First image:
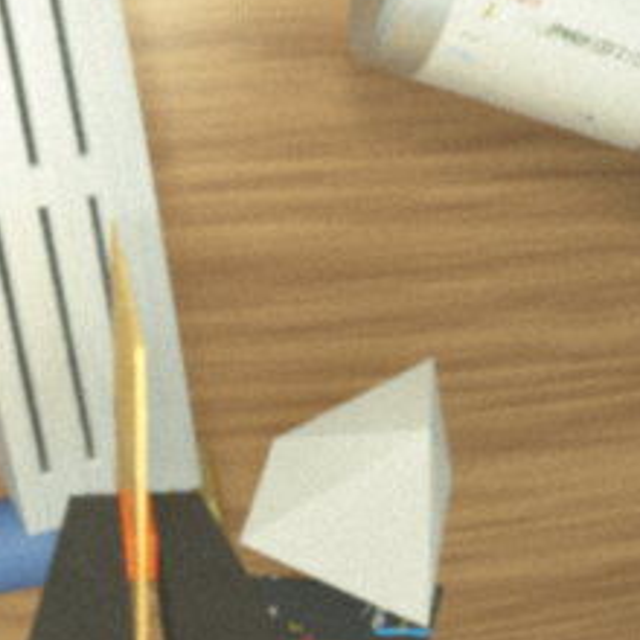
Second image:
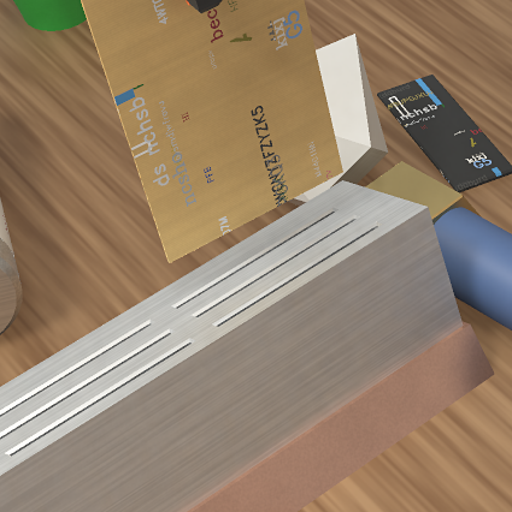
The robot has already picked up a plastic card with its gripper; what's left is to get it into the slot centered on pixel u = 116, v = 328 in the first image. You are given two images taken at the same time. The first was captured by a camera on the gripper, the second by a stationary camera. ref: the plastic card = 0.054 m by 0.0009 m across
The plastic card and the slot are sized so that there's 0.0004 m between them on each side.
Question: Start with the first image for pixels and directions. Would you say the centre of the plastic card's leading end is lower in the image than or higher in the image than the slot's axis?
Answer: lower
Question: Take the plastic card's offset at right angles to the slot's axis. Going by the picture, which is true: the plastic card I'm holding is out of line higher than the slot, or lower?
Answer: lower
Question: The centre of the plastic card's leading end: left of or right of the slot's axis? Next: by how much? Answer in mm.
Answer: left, 3.9 mm
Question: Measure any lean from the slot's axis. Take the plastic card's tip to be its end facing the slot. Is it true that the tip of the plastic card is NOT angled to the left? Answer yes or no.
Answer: yes
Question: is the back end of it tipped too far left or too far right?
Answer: left
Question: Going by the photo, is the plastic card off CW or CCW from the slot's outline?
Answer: It's off 9° CW.
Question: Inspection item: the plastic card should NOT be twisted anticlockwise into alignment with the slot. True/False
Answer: False
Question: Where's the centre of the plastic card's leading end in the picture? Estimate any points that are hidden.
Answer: [115, 360]
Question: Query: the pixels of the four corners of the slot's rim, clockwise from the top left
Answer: [89, 201], [97, 199], [141, 444], [134, 447]
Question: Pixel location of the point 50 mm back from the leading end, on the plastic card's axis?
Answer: [127, 458]
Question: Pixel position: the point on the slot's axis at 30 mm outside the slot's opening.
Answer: [165, 372]
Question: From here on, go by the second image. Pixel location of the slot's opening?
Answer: [257, 256]
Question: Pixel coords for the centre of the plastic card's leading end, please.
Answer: [257, 216]
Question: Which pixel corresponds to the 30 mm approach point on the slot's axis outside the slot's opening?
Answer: [221, 158]
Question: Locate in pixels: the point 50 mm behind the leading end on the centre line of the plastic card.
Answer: [213, 59]
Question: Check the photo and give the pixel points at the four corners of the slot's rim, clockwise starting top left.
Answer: [176, 304], [330, 210], [333, 211], [179, 305]
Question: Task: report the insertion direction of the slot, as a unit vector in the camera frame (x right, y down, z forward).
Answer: [0.25, 0.80, 0.55]
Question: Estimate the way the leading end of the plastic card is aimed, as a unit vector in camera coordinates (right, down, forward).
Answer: [0.14, 0.67, 0.73]
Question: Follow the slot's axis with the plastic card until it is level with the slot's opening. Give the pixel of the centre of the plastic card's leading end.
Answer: [271, 256]
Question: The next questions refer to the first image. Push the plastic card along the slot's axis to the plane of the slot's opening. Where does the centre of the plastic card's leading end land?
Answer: [98, 342]
